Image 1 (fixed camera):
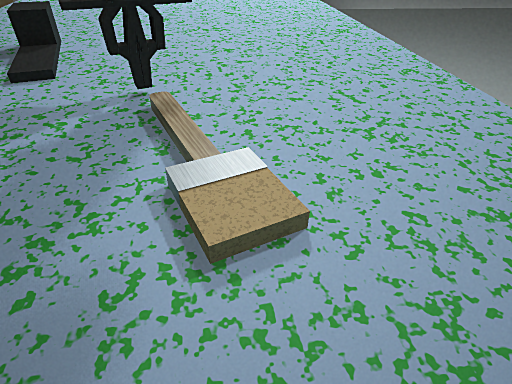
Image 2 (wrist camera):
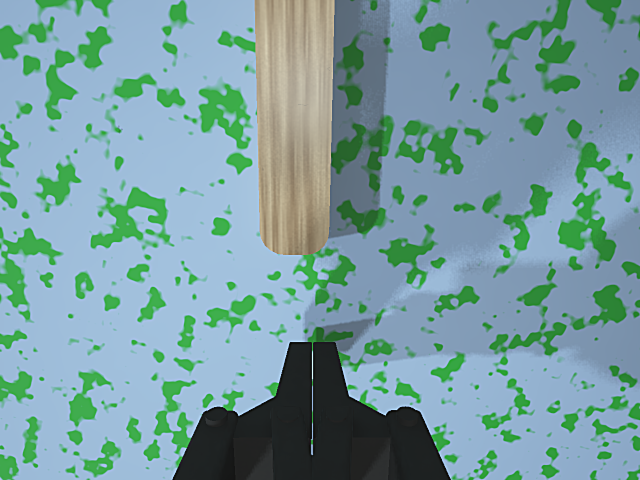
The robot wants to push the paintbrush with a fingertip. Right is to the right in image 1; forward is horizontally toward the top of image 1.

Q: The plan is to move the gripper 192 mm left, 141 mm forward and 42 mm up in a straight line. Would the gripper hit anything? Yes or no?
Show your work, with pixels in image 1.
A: Path of the gripper's tip: (143, 85) to (7, 5)
Height above the table: 7 mm to 49 mm
After 194 mm, a finger hits the stepped plastic block at (33, 9).
Answer: Yes
